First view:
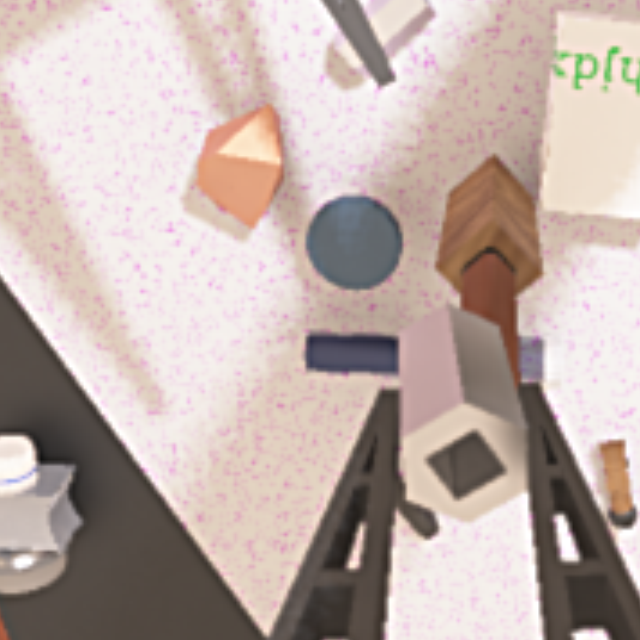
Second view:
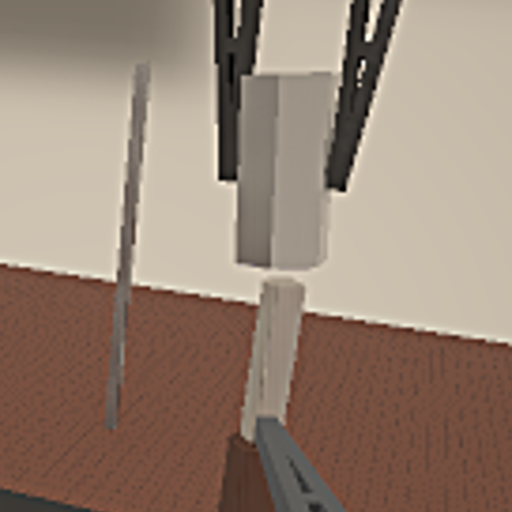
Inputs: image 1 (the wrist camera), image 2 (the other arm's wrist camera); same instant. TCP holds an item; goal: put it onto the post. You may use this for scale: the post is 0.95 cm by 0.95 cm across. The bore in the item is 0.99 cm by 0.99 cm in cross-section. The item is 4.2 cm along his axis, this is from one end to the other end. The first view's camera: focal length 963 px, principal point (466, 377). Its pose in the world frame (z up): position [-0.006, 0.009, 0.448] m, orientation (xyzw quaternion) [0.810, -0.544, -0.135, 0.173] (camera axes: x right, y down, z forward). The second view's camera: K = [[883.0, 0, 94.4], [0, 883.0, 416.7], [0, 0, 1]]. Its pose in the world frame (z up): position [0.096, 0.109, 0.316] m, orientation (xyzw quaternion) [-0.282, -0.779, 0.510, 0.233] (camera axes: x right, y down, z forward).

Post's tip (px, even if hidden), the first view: (483, 491)
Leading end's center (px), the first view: (449, 354)
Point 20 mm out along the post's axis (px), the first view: (482, 543)
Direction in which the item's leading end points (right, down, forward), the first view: [-0.08, -0.44, 0.89]
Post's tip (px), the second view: (284, 280)
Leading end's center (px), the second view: (280, 262)
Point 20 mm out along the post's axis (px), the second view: (296, 209)
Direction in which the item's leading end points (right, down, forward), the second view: [0.01, 0.95, 0.31]
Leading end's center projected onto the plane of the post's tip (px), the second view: (272, 313)
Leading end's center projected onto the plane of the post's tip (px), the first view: (452, 330)
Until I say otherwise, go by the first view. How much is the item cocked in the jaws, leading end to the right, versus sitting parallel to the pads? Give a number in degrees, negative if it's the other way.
-4
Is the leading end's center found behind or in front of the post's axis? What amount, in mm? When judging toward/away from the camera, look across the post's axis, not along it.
In front, 38.9 mm
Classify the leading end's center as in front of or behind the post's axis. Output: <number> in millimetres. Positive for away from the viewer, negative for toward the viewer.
-38.9
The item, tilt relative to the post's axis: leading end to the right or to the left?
Left
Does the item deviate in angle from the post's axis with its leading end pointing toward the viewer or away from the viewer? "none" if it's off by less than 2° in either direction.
none
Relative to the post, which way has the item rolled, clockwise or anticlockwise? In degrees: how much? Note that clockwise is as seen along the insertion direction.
Clockwise, 10°
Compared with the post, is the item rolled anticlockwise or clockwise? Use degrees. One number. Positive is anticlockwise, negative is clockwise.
-10
